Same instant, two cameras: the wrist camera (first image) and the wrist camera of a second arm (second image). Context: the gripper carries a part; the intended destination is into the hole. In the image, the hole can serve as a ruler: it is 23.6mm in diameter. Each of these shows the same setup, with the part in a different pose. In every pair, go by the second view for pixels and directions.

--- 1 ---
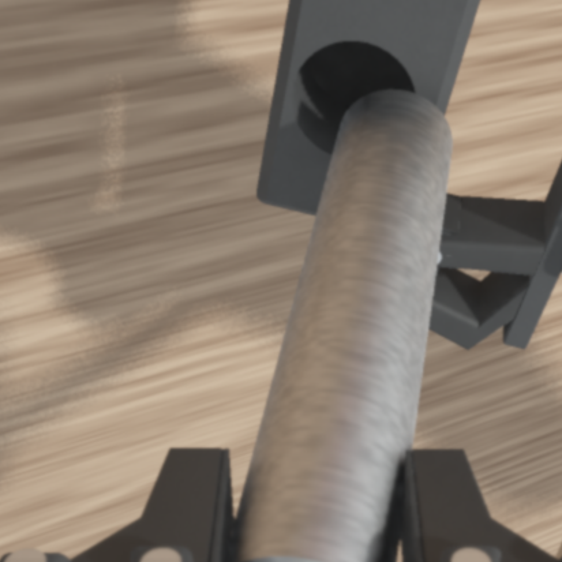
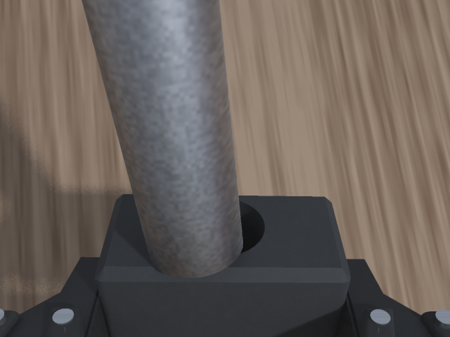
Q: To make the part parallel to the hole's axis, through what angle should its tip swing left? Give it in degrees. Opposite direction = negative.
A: 6
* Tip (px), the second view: (196, 245)
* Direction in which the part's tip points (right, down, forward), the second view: [0.07, 0.75, 0.65]

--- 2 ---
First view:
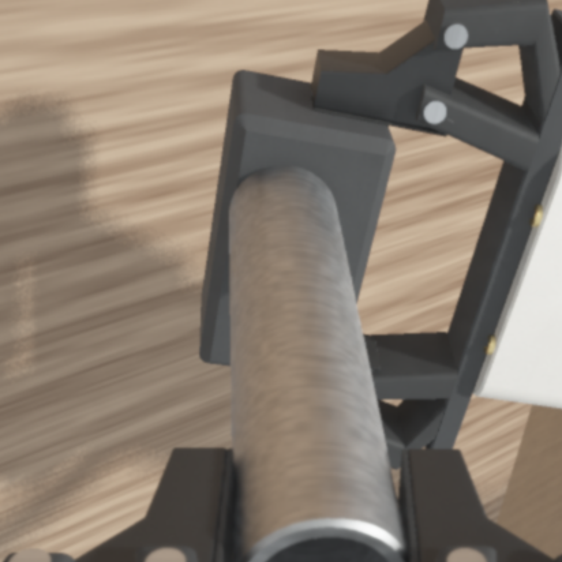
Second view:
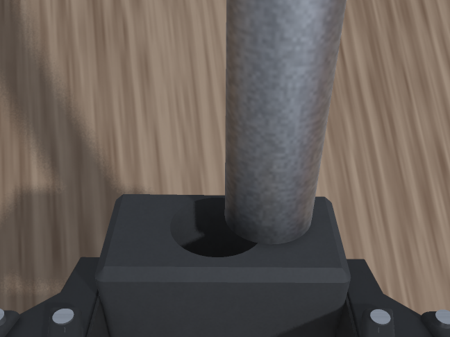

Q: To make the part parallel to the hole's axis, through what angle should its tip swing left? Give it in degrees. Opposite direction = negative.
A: 0
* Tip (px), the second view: (268, 215)
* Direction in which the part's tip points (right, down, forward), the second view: [-0.03, 0.73, 0.68]

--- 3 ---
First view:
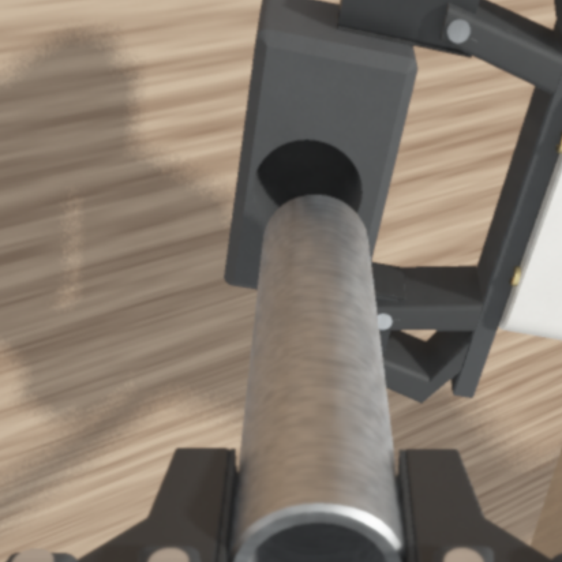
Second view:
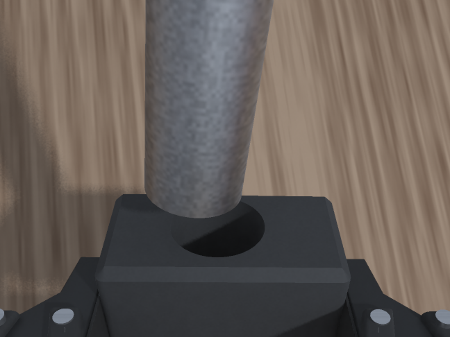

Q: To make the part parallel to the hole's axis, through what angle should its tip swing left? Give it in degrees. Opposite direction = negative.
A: -6
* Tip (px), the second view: (193, 188)
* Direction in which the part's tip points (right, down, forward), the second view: [-0.14, 0.74, 0.66]

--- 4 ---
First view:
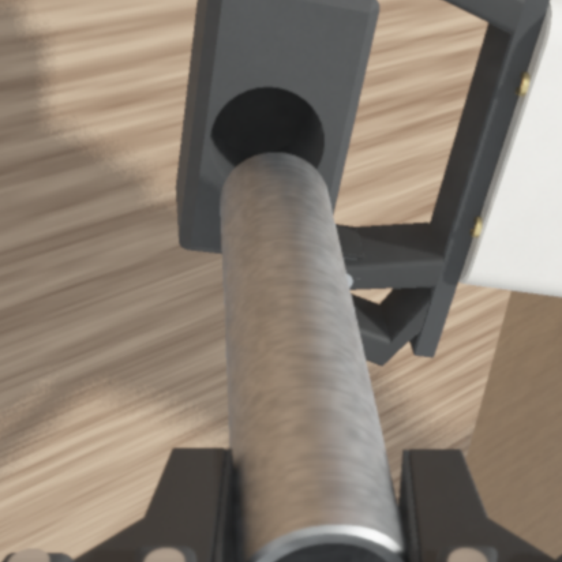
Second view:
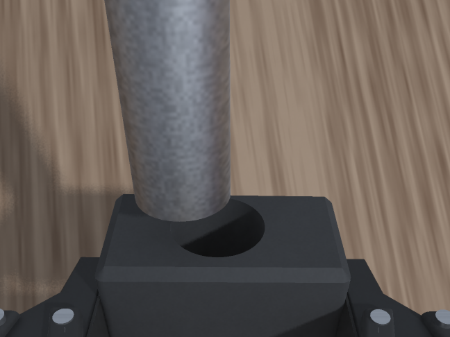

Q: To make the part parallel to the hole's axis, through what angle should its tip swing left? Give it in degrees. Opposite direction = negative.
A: 1
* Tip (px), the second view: (183, 193)
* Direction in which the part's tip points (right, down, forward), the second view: [-0.02, 0.76, 0.65]

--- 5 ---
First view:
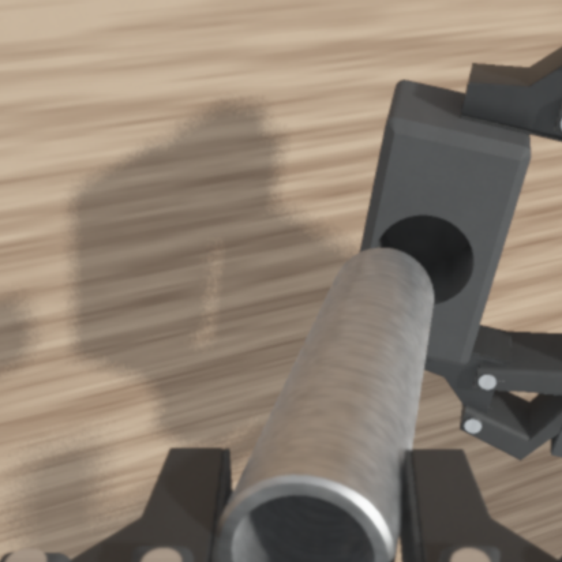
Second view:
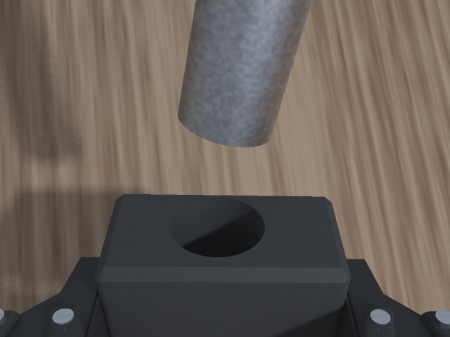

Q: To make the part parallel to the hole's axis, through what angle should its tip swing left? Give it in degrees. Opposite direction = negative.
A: -12
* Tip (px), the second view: (225, 122)
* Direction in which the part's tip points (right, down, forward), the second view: [-0.23, 0.74, 0.63]

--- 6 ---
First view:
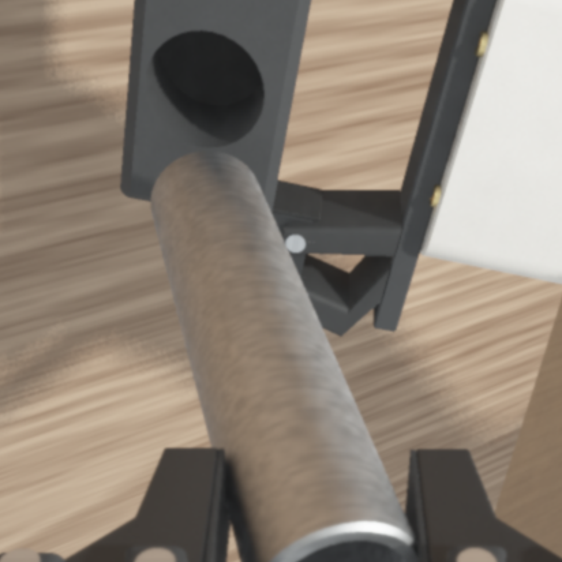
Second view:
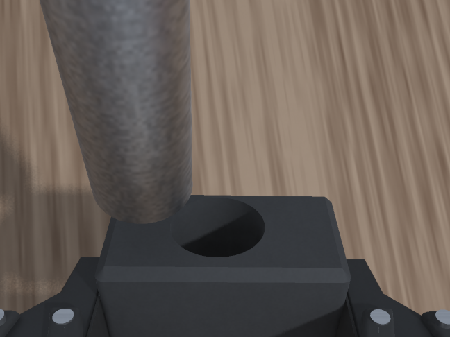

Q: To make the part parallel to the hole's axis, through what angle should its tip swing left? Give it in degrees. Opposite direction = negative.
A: -1
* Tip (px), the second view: (143, 184)
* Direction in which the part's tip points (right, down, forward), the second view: [-0.08, 0.55, 0.83]
